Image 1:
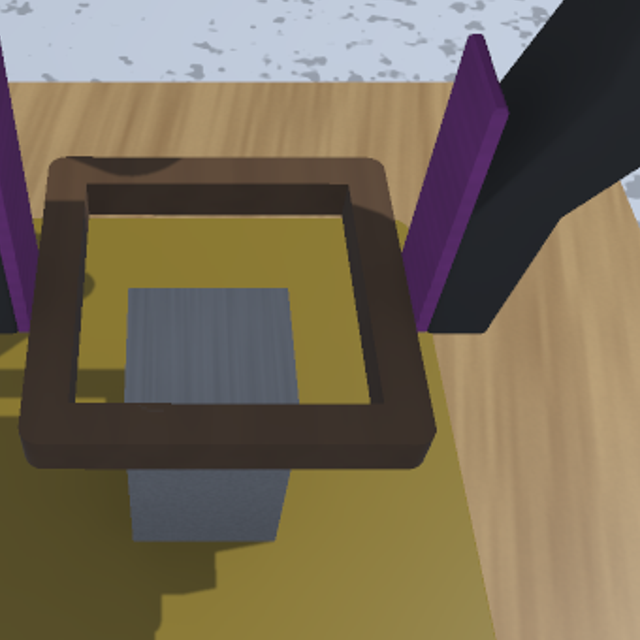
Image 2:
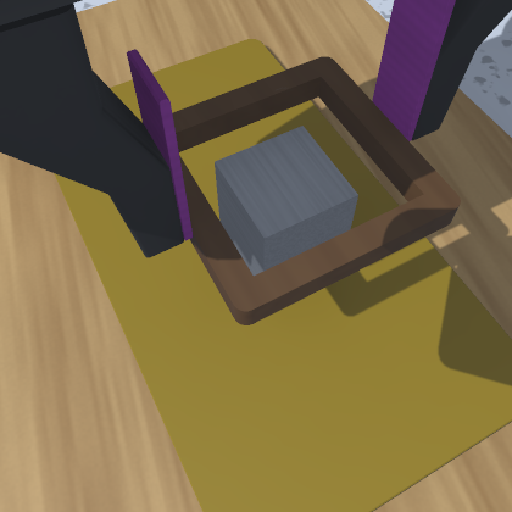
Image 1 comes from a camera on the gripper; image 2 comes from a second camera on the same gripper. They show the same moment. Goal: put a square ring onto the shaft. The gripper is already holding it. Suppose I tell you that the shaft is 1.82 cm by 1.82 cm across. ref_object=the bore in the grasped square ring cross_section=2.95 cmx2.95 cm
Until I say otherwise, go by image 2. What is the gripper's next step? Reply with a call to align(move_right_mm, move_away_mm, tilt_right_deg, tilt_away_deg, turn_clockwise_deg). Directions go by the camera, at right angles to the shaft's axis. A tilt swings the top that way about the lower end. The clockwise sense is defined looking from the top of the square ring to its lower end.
align(-0.9, 3.1, 0, 0, 0)
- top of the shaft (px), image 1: (210, 352)
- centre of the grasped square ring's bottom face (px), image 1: (219, 313)
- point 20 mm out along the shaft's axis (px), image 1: (217, 220)
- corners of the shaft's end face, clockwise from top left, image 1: (128, 287), (288, 287), (301, 423), (123, 423)
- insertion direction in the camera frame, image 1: [0.00, 0.58, 0.82]
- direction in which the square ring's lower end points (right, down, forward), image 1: [0.00, 0.58, 0.81]
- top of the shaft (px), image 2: (284, 178)
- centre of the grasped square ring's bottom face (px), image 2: (290, 182)
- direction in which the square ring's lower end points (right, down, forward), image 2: [0.00, 0.57, 0.82]
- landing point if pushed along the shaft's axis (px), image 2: (289, 192)
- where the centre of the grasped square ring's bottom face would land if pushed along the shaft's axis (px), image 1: (218, 329)
